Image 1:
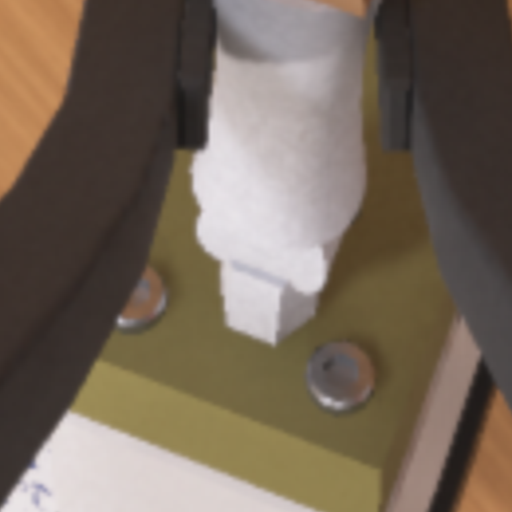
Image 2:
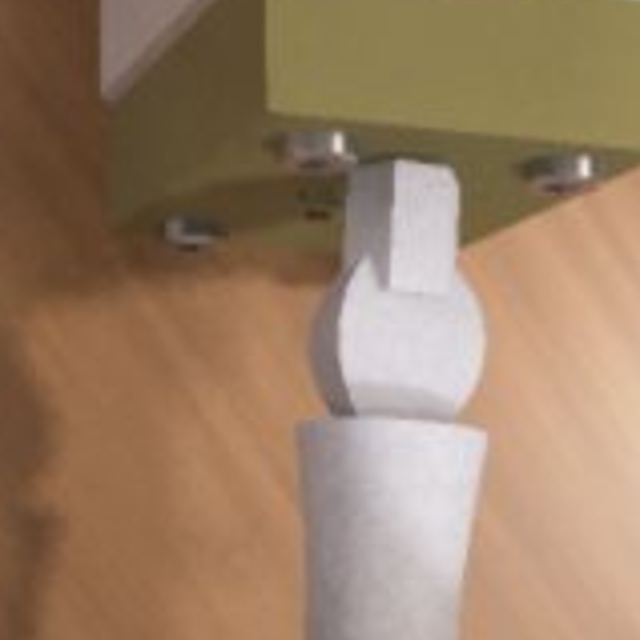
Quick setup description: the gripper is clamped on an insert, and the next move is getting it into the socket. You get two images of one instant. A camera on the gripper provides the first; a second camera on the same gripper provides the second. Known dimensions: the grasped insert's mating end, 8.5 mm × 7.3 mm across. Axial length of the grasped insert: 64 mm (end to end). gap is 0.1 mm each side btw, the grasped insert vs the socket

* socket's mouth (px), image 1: (315, 199)
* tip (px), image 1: (267, 298)
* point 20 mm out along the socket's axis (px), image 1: (319, 56)
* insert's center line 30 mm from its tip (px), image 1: (288, 83)
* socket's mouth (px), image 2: (348, 196)
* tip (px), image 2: (404, 175)
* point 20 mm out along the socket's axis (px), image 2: (348, 460)
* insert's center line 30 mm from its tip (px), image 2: (382, 596)
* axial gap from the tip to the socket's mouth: 0.001 m
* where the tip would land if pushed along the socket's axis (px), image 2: (404, 164)
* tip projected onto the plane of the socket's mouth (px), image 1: (267, 303)

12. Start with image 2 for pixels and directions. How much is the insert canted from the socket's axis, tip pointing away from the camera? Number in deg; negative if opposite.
1

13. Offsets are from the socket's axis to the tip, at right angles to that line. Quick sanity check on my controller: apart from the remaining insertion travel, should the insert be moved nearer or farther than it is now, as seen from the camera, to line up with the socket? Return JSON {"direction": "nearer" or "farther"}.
{"direction": "farther"}

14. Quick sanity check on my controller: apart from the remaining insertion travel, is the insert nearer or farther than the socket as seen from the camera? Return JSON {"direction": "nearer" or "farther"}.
{"direction": "nearer"}

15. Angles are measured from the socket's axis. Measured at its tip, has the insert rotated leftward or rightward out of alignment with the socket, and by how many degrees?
Rightward, 3°

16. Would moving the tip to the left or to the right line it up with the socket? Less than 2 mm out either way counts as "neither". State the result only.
left

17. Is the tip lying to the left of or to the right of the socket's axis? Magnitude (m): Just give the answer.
right, 0.004 m
